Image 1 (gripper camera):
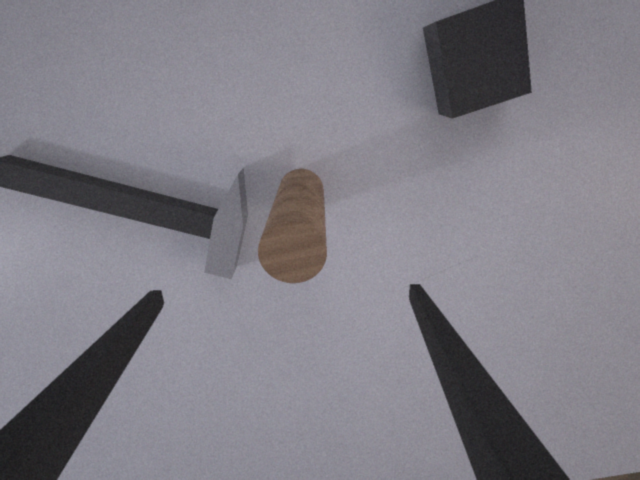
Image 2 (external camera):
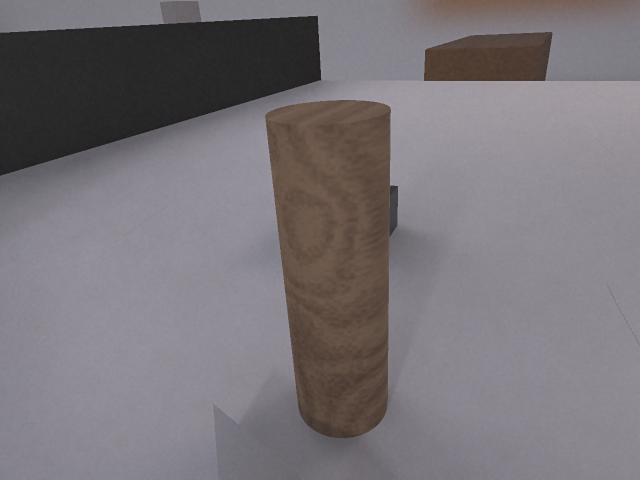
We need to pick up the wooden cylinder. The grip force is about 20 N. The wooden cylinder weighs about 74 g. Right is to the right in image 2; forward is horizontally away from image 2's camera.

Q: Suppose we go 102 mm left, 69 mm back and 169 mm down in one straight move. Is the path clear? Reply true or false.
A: true
